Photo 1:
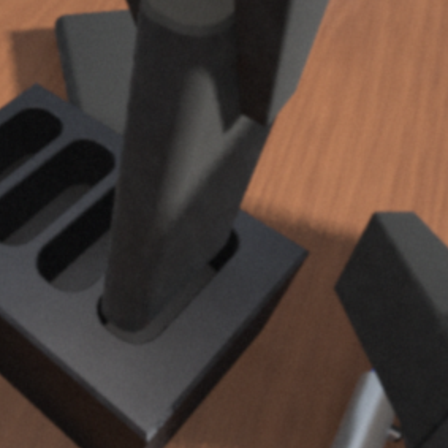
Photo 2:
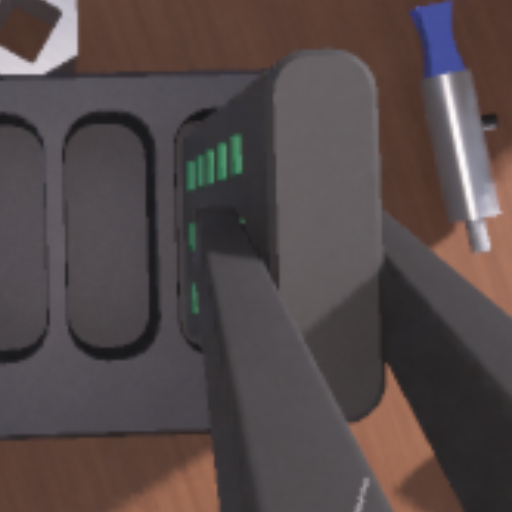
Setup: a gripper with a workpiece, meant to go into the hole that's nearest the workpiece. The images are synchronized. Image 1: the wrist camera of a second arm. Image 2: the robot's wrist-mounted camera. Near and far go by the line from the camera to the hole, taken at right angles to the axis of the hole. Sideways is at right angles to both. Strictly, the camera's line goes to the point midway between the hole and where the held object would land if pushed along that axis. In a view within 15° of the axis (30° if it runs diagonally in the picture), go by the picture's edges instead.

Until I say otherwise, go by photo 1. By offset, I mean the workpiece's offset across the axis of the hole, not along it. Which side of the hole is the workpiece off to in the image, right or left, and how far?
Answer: Left, 1.3 mm
